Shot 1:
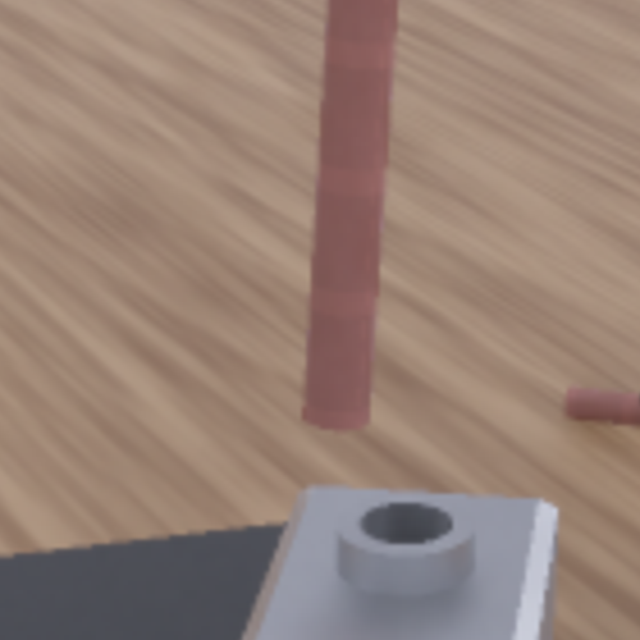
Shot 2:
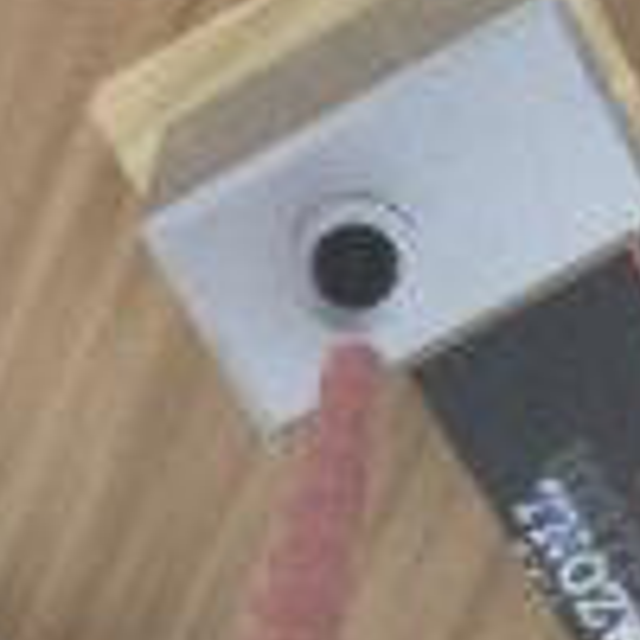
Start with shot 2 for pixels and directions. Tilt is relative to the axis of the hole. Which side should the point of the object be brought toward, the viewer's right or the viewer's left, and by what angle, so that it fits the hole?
The viewer's left, 5°

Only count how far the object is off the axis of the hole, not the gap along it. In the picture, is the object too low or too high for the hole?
It's too low in the picture.

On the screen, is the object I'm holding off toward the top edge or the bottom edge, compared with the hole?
bottom

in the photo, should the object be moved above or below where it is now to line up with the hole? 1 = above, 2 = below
1
